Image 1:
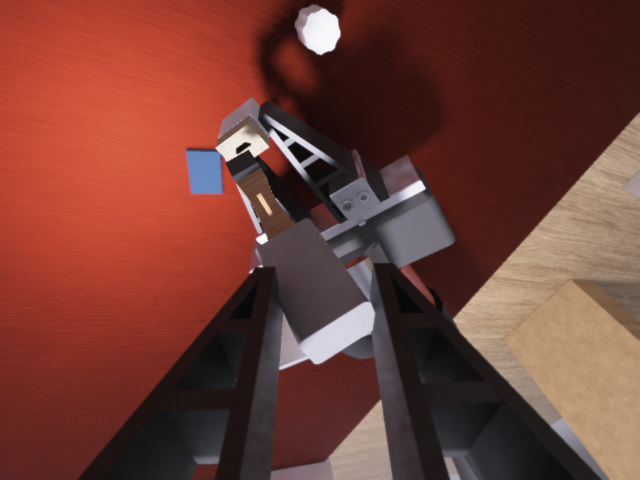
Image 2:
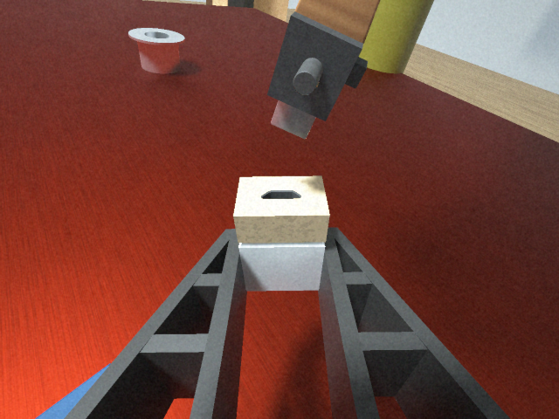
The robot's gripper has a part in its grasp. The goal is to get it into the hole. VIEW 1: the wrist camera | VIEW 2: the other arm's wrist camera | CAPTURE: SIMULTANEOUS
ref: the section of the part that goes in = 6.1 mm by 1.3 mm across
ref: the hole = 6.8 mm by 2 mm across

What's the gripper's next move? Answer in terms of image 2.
Tilt the part's rear end 19° left and 8° away from the camera, pivoting on its tip. Roll it 15° counterclockwise, as seen from its rear end. Move the part 1.3 mm left and 2.4 mm towards the camera. Then slide it straight in.
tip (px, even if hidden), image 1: (238, 157)
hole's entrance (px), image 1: (242, 147)
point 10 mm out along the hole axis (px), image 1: (240, 162)
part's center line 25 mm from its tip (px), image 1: (260, 195)
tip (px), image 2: (288, 129)
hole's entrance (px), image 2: (281, 194)
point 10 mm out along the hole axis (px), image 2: (280, 144)
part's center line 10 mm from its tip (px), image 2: (313, 68)
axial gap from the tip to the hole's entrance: 11.4 mm
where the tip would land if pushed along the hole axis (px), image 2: (288, 186)
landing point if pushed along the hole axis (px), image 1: (240, 140)
